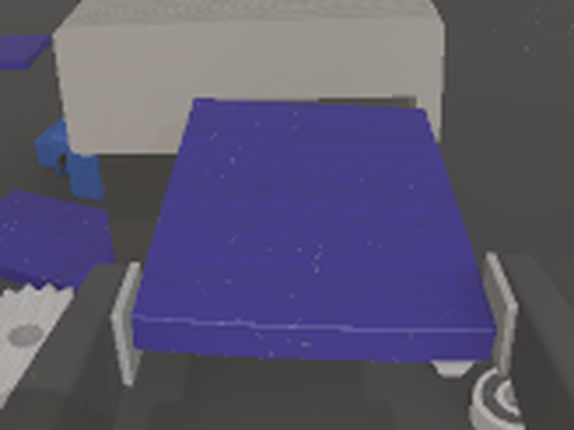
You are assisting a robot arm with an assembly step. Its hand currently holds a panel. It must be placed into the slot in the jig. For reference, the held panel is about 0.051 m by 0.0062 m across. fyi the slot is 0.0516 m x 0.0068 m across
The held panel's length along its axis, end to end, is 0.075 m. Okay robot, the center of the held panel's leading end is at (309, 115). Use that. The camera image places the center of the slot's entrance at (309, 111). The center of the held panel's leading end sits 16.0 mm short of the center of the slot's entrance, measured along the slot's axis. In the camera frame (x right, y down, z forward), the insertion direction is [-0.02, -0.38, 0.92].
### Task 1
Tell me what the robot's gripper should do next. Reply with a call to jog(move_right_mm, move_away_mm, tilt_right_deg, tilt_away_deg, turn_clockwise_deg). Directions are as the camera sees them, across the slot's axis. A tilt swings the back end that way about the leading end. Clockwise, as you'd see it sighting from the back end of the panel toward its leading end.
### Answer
jog(0.1, 6.4, 0, 0, -4)
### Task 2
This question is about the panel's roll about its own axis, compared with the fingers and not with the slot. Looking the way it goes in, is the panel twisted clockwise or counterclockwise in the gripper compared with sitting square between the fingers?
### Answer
It's twisted clockwise in the gripper.
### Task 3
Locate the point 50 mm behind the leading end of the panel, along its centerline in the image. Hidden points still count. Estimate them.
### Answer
(312, 243)
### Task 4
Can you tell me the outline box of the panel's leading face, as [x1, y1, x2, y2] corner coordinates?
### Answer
[194, 97, 425, 133]
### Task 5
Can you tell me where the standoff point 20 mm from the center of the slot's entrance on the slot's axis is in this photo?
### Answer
(310, 149)
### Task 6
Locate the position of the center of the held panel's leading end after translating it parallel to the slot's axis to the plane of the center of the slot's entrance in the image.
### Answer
(308, 87)
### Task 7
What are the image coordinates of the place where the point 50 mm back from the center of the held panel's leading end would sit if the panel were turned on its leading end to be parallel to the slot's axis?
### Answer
(312, 243)
